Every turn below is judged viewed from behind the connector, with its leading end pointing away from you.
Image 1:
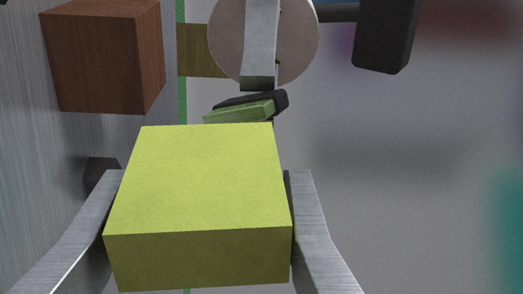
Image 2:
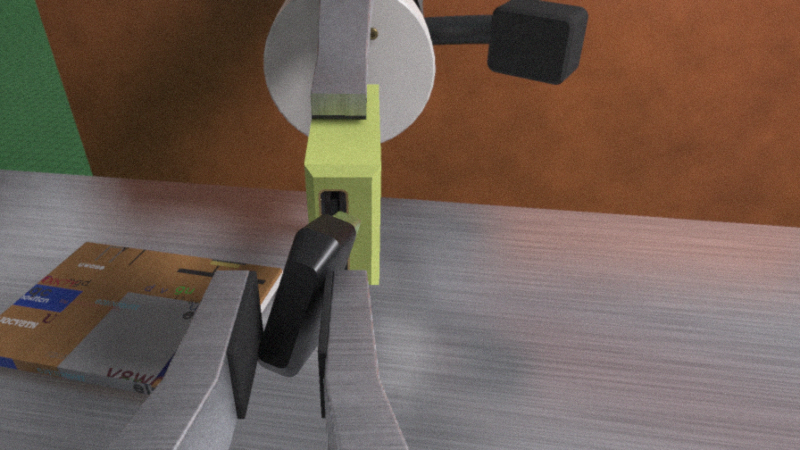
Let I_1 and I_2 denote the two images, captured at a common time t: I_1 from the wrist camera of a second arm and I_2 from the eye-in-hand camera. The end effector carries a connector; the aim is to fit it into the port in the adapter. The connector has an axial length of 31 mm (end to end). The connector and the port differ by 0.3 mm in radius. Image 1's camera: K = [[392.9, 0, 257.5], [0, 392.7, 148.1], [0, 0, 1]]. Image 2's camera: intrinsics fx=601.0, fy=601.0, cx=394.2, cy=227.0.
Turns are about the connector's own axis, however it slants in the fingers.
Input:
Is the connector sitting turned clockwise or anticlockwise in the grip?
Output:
clockwise
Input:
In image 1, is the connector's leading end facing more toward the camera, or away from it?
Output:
toward
